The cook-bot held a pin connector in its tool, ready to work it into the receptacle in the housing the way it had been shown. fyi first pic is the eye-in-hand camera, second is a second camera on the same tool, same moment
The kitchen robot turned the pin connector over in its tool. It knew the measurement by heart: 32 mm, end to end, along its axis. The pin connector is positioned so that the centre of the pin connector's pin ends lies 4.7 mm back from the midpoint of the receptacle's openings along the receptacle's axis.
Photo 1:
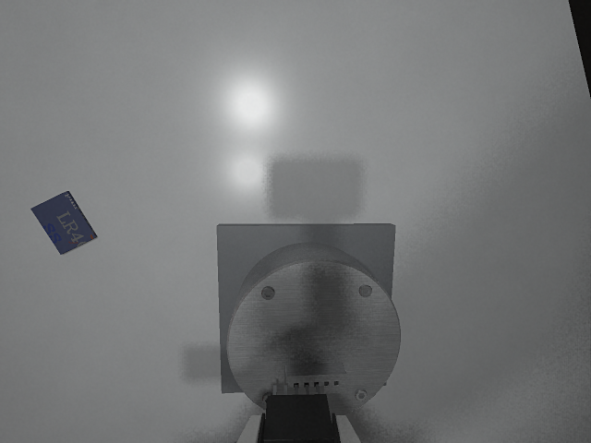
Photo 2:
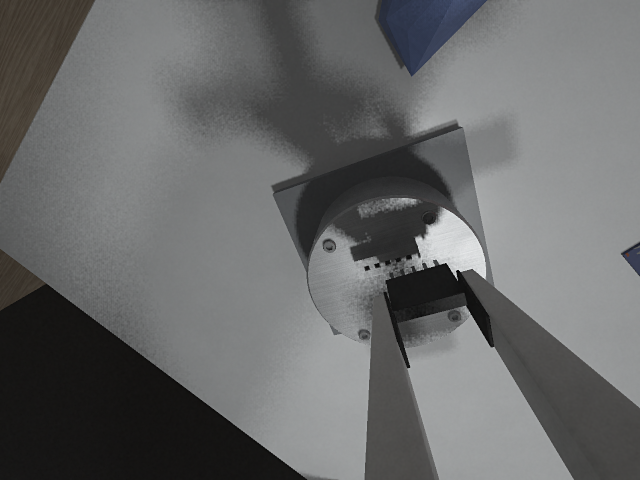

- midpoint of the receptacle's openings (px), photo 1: (316, 384)
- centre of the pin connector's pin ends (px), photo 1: (296, 386)
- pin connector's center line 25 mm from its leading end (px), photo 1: (298, 430)
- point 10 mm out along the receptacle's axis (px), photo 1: (319, 399)
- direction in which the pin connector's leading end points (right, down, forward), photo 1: [-0.03, -0.15, 0.99]
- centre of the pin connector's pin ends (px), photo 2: (412, 267)
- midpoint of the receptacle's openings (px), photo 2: (387, 262)
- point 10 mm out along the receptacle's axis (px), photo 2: (389, 273)
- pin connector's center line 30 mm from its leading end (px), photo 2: (428, 305)
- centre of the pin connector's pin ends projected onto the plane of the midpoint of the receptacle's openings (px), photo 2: (411, 262)
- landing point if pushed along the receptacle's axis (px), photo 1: (295, 379)
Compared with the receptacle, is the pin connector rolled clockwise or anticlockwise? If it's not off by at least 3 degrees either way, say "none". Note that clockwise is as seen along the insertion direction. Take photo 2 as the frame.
none
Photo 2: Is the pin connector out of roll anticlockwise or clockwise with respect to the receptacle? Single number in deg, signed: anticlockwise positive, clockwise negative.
0.5
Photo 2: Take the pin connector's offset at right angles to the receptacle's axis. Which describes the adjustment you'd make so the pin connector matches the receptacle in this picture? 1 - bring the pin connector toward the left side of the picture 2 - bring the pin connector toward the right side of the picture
1
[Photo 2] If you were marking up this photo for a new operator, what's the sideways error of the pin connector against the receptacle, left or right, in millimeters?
Right, 10.8 mm
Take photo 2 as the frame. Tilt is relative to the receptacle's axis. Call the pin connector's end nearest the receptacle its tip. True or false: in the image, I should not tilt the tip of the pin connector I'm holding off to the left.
True
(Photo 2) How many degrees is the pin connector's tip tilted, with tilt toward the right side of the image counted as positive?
-2.9°
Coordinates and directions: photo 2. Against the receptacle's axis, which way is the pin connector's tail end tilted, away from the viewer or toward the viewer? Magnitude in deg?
toward, 0.3 degrees
